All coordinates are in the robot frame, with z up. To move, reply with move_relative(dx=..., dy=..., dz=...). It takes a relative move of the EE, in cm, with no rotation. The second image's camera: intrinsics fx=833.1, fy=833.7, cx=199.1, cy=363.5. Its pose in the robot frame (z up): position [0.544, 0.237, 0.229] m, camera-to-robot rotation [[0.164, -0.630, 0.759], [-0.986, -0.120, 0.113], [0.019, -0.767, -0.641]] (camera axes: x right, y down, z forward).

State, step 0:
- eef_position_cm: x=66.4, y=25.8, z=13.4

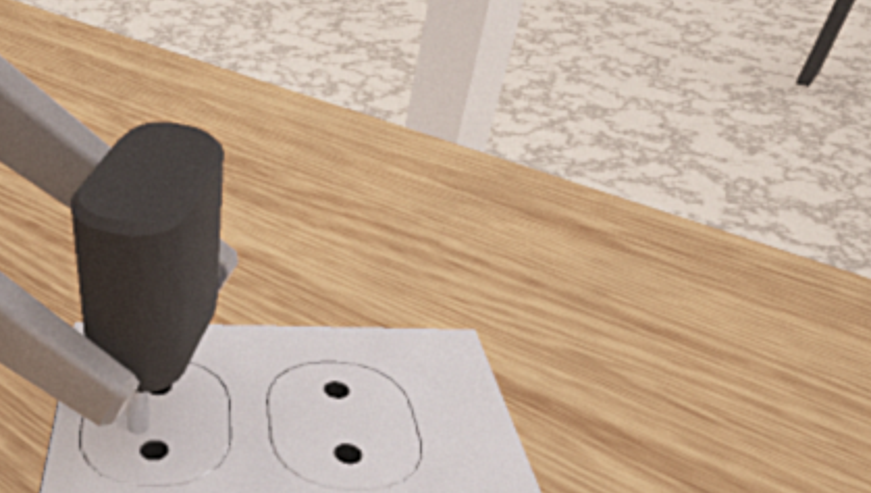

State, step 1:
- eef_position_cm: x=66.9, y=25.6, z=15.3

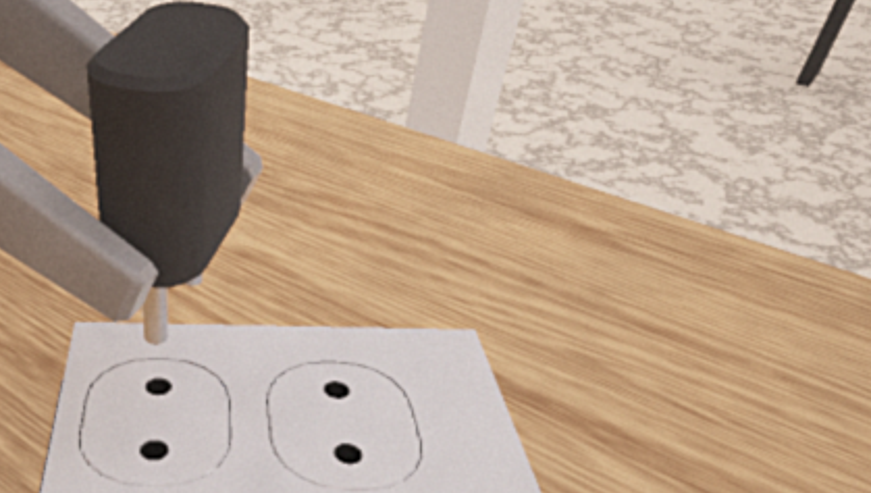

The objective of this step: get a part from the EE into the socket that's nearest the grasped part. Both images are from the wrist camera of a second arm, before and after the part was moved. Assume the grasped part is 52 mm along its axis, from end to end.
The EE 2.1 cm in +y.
move_relative(dx=0.0, dy=2.1, dz=0.0)
